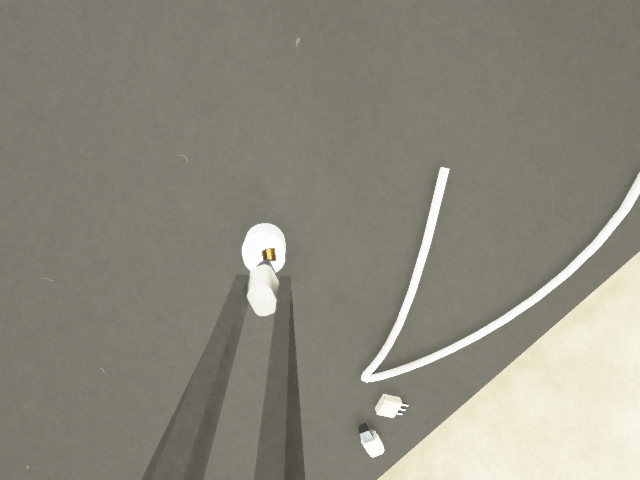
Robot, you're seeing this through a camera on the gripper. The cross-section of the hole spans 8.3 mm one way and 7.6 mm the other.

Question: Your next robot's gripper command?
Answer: Swing the gripped object's back end 2° left and 2° away from the camera, pivoting on its leading end. Twist it 16° clockwise, as seen from its back end. Move the gripped object 0.7 mm right and 3.5 mm away from the camera. Then slide it straight in.
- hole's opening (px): (268, 255)
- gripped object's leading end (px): (265, 267)
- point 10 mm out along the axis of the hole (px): (267, 262)
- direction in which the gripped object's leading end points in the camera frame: [-0.14, -0.34, 0.93]
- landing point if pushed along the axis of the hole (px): (268, 249)
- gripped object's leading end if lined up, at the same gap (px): (265, 274)
